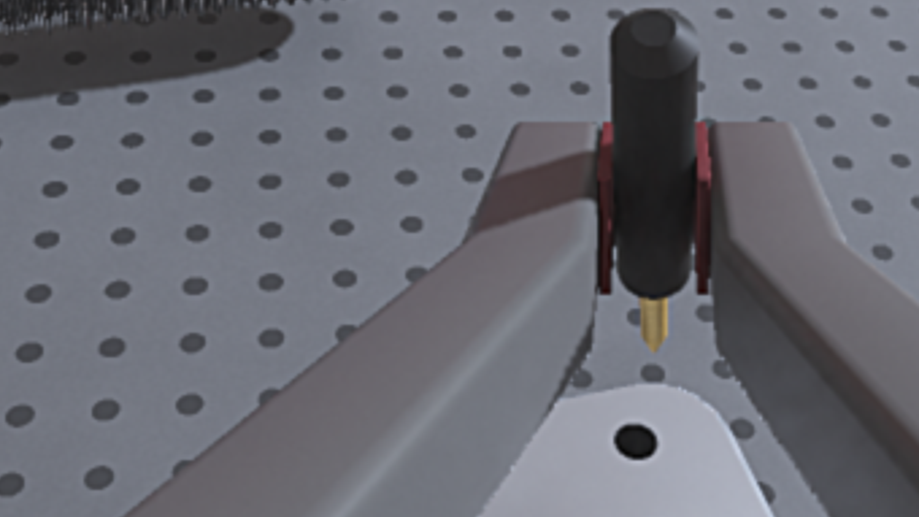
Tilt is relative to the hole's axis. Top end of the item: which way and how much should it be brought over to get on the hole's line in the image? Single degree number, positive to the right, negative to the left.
5°
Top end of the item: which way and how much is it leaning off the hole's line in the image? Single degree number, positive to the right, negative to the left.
-5°
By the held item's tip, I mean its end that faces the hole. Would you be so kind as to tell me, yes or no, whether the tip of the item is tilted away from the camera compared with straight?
Yes
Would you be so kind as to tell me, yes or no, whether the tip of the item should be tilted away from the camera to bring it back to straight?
No
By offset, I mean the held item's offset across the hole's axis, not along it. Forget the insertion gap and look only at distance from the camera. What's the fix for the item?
Move it toward the camera.
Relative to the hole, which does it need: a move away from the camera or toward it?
toward
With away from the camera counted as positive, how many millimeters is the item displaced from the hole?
2.3 mm
